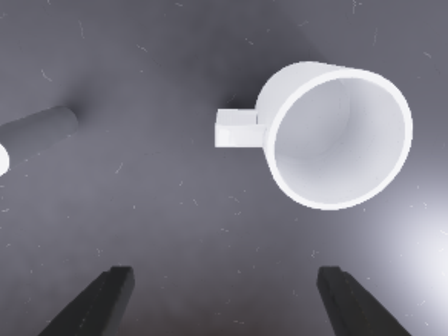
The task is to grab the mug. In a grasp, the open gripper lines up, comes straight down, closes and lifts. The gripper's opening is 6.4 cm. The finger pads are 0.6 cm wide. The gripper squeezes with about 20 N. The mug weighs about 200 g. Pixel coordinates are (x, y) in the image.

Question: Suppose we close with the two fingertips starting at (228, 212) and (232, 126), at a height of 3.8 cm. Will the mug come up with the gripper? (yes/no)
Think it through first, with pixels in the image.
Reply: Way in: a finger hits the mug at (240, 139).
Answer: no
